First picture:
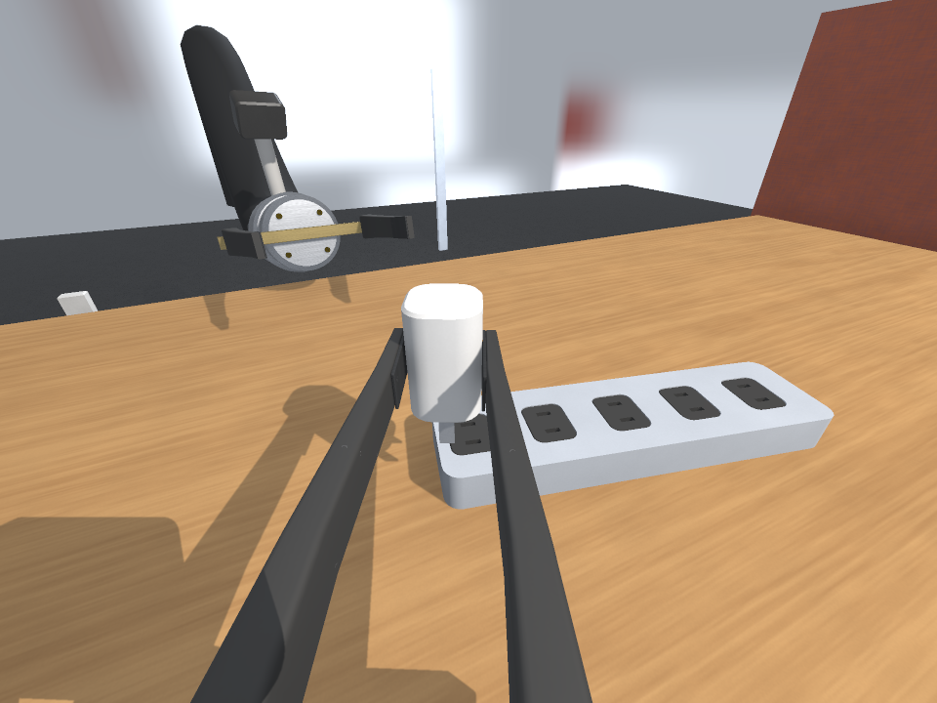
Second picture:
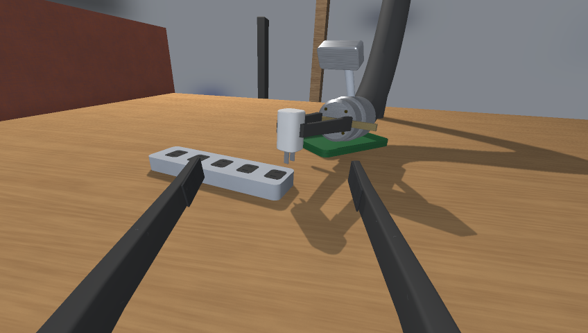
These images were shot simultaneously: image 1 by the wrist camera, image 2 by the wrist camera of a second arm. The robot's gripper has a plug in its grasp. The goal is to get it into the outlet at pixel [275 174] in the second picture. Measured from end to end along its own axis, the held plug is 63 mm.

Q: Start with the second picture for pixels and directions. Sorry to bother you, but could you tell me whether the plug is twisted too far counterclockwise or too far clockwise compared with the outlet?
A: Clockwise
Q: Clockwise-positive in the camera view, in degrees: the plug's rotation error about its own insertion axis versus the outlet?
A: 13°
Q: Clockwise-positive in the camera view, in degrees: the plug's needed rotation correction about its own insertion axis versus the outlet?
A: -13°
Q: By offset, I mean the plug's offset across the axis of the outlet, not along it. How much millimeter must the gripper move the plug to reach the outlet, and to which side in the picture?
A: 16.4 mm to the left
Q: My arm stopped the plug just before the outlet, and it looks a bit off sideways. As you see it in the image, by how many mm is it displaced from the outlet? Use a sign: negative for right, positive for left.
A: -16.4 mm
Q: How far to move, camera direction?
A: 6.7 mm toward the camera.
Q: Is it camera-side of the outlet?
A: No.
